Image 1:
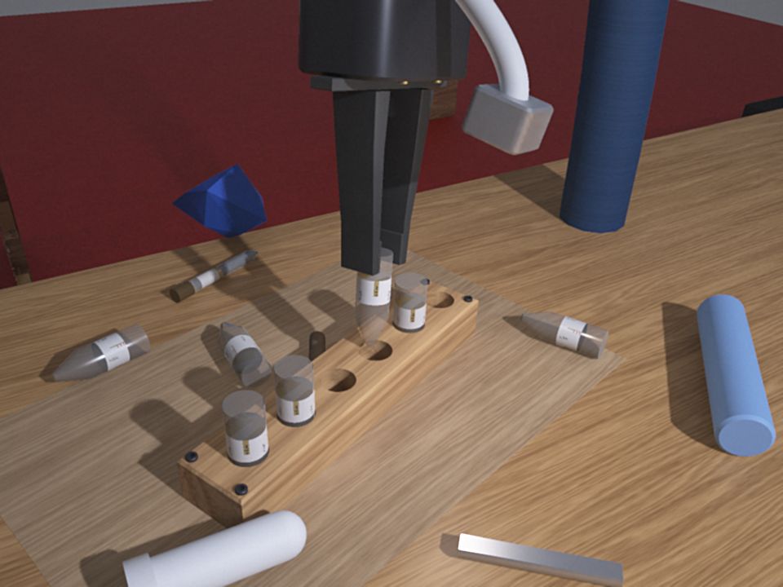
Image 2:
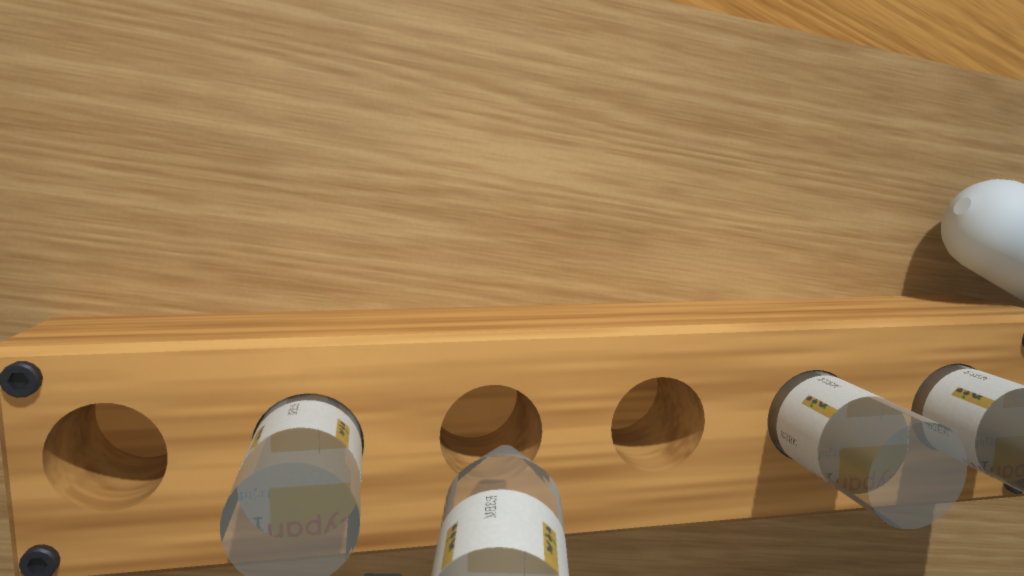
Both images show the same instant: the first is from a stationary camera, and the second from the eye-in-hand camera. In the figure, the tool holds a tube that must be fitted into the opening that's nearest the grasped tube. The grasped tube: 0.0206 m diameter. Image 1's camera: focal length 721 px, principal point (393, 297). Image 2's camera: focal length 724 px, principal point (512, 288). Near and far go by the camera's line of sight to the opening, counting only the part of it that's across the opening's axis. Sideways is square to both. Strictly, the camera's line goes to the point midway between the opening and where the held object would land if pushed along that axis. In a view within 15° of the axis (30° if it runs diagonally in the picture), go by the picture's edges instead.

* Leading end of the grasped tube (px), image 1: (369, 344)
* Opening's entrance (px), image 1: (375, 350)
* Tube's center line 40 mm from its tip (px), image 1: (373, 283)
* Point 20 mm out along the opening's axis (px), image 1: (376, 323)
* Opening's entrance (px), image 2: (491, 435)
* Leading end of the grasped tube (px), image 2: (505, 456)
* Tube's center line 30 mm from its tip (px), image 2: (501, 547)
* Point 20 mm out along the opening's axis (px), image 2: (510, 475)
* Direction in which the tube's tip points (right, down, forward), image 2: [0.01, -0.26, 0.96]
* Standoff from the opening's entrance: 4.5 mm
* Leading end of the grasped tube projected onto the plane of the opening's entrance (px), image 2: (501, 447)
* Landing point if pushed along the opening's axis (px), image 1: (369, 350)
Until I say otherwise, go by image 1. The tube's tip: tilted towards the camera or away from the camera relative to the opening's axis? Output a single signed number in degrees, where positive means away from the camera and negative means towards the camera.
-13
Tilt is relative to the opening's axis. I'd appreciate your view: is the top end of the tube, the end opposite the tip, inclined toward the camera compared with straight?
No
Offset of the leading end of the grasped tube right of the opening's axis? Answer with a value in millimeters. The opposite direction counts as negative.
-3.6
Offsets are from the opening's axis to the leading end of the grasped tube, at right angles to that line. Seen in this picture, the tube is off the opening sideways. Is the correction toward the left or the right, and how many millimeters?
Toward the right, 3.6 mm
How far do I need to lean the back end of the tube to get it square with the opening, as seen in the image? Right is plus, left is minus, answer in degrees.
-2°
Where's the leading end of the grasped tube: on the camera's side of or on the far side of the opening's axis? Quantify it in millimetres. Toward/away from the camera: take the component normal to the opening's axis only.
0.0 mm
